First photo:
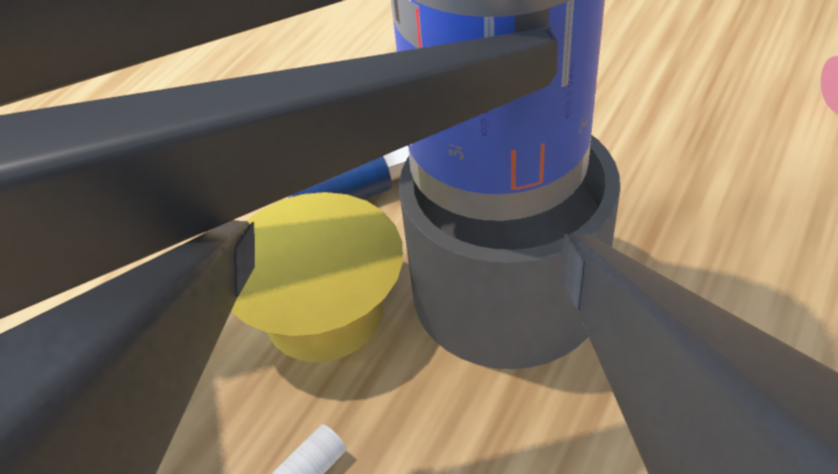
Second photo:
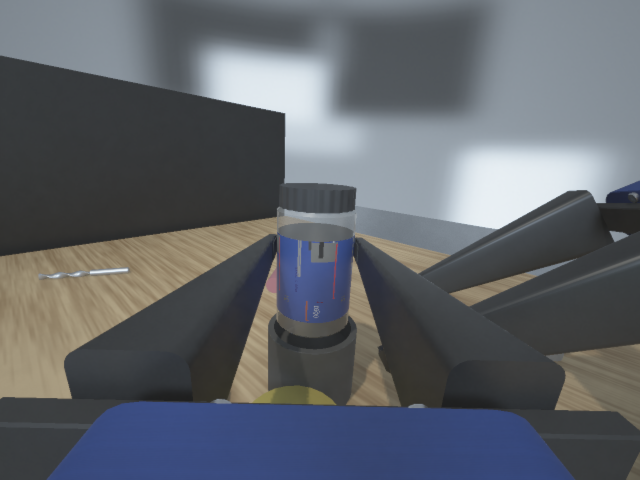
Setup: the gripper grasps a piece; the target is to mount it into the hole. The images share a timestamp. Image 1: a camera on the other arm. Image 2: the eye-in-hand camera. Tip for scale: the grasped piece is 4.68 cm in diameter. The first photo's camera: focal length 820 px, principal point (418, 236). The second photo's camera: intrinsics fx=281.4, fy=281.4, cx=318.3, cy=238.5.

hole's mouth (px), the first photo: (508, 178)
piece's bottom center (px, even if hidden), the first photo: (498, 161)
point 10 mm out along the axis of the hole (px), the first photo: (508, 150)
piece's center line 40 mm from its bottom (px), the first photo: (497, 33)
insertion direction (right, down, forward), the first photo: [0.08, 0.67, 0.74]
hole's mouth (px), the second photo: (312, 324)
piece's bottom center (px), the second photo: (312, 318)
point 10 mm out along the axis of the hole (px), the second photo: (313, 311)
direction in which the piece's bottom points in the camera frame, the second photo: [-0.04, 0.96, 0.27]
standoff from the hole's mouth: 6 mm
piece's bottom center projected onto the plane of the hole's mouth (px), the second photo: (311, 326)
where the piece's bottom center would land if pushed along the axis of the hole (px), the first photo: (498, 179)
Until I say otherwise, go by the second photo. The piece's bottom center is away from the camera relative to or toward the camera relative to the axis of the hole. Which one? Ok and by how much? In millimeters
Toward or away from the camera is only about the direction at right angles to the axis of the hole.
toward, 3 mm
